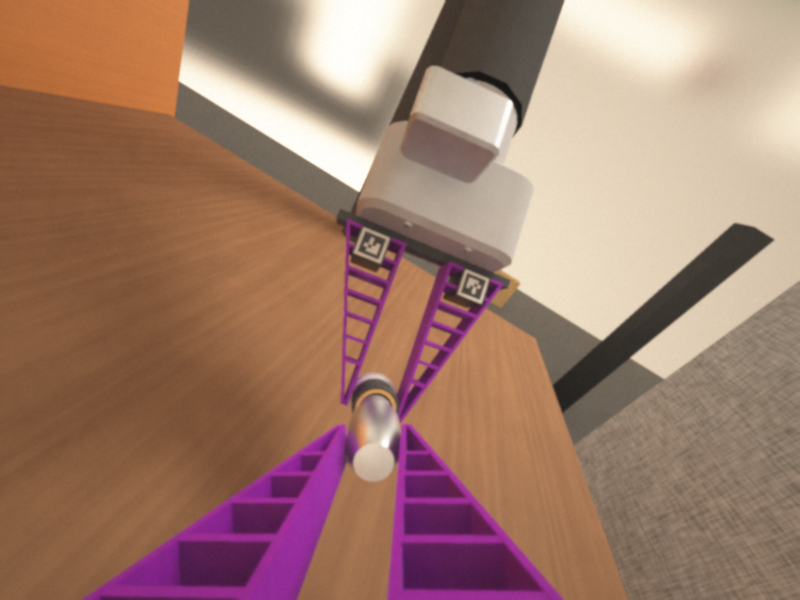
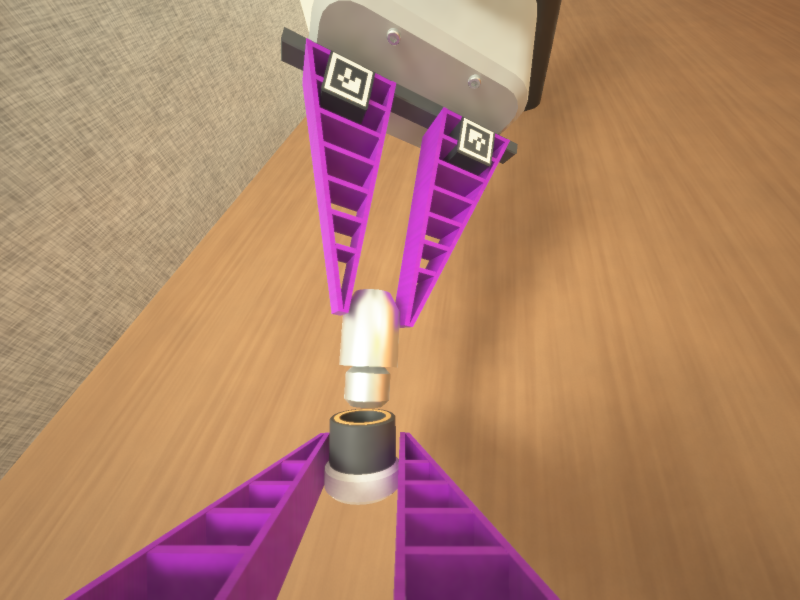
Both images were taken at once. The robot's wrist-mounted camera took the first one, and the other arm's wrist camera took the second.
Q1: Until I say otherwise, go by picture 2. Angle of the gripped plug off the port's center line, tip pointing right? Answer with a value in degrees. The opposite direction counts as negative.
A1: -4

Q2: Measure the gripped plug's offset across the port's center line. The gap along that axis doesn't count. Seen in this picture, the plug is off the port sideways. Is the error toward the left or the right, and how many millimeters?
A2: Toward the right, 1.3 mm

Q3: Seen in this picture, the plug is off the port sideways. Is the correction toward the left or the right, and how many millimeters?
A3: Toward the left, 1.3 mm

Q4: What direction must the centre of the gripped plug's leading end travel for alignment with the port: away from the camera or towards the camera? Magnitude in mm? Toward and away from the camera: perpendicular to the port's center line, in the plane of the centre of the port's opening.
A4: Away, 1.3 mm

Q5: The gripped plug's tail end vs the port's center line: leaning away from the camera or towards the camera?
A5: Away

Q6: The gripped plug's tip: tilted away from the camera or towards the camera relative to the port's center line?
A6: Towards
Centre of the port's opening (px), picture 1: [375, 409]
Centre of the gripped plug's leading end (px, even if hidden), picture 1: [374, 409]
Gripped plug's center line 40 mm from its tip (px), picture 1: [373, 459]
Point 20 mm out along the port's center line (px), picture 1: [379, 426]
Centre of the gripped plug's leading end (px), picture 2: [366, 405]
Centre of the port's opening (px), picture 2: [362, 416]
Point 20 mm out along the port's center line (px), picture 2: [362, 360]
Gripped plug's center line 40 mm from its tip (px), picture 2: [372, 297]
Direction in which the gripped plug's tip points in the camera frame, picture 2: [-0.04, 0.98, -0.20]
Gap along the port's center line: 3.9 mm
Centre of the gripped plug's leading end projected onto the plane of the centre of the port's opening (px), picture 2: [366, 417]
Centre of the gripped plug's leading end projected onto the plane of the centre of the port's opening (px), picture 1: [373, 406]
